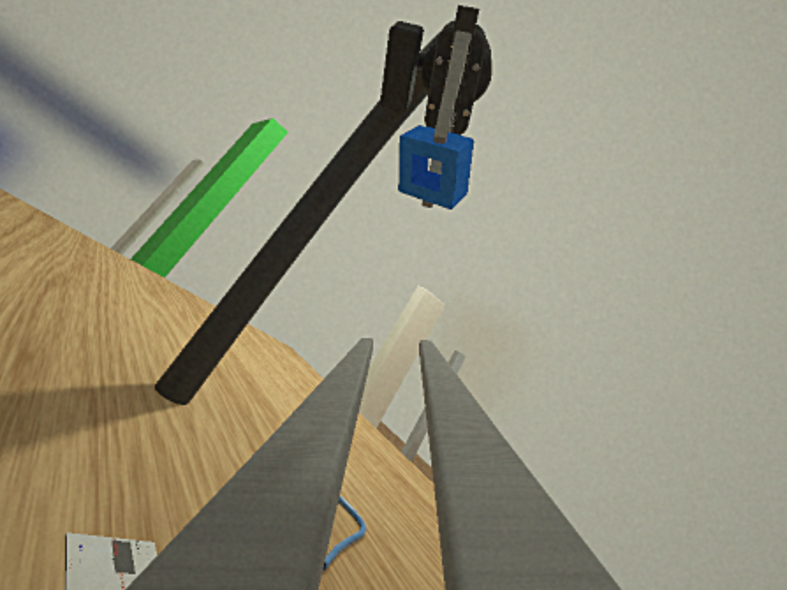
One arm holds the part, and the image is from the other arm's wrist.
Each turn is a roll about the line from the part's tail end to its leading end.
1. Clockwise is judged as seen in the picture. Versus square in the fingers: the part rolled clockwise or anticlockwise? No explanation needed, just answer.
Anticlockwise
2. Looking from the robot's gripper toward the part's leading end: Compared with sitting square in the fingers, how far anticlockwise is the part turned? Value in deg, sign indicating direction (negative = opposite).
-7
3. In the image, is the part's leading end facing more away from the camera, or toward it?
Toward
